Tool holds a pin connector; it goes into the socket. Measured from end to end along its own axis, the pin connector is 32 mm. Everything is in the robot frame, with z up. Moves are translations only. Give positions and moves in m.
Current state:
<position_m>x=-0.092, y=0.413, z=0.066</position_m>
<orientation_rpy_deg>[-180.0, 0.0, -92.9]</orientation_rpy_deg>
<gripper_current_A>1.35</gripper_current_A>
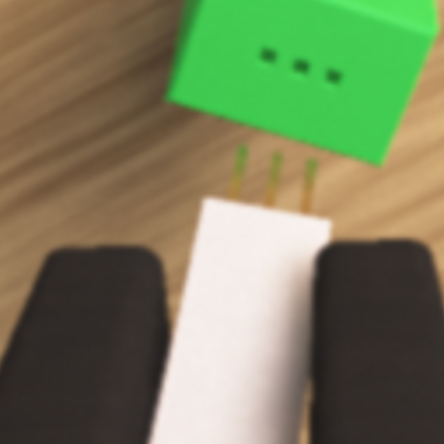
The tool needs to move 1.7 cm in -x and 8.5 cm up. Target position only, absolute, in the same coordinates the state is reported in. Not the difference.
x=-0.109, y=0.413, z=0.151

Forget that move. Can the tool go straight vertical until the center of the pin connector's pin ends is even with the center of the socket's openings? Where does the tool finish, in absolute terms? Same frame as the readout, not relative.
x=-0.092, y=0.413, z=0.060

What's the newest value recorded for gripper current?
1.35 A
